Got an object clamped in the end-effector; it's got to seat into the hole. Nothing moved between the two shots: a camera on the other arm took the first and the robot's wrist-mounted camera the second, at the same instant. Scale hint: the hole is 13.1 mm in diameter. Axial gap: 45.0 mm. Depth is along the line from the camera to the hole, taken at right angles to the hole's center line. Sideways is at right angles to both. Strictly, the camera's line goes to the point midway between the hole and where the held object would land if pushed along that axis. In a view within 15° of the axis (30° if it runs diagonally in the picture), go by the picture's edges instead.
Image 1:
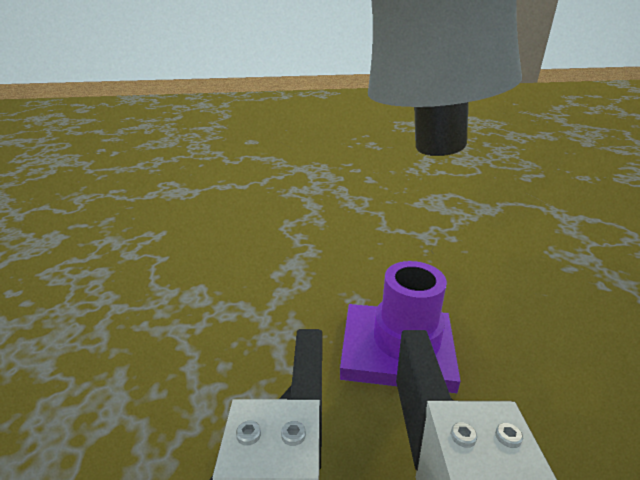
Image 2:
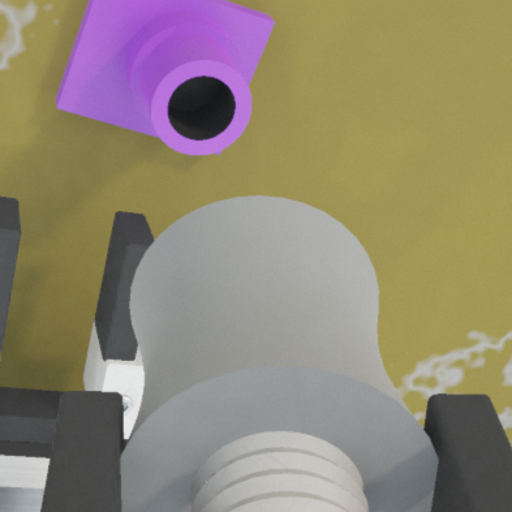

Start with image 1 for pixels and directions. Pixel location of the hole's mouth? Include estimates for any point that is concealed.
[415, 278]
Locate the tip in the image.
[440, 146]
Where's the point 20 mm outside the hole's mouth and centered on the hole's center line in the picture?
[423, 223]
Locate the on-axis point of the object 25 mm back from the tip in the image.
[441, 37]
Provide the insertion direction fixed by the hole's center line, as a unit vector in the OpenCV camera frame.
[0.01, 0.85, 0.52]
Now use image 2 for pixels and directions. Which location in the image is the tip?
[247, 250]
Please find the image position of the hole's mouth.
[201, 108]
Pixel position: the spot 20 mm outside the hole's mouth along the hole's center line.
[222, 151]
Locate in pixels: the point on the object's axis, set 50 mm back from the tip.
[275, 490]
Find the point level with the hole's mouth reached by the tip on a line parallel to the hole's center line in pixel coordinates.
[196, 133]
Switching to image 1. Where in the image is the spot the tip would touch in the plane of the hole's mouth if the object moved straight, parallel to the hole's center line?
[419, 288]
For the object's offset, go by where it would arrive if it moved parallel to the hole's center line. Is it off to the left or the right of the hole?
right
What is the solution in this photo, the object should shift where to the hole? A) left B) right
A
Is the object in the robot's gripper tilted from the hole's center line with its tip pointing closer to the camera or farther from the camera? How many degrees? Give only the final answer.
farther, 4°
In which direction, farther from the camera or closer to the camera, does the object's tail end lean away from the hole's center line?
closer
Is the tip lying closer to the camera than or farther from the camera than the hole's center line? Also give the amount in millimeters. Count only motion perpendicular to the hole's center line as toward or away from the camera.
closer, 4.8 mm
